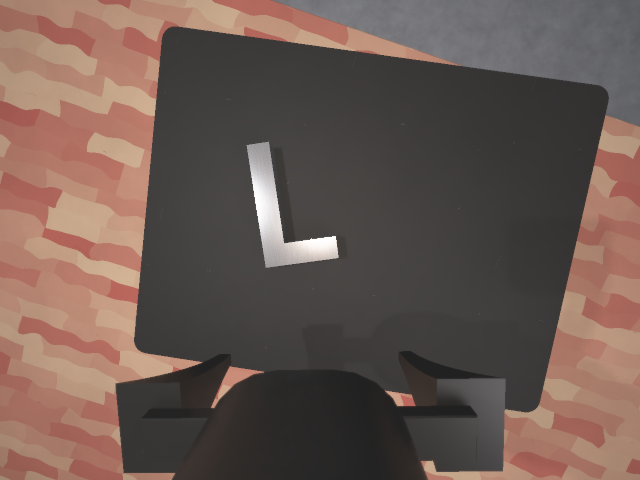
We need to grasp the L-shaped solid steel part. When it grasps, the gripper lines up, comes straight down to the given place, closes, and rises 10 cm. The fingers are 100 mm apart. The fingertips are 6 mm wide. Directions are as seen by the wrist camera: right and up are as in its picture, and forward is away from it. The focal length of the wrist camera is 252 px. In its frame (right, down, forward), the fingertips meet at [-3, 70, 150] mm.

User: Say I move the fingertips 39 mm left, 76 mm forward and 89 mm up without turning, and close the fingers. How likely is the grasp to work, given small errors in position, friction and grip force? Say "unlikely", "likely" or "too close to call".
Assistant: likely

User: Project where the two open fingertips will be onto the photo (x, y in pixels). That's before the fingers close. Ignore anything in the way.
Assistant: [218, 220] and [328, 217]
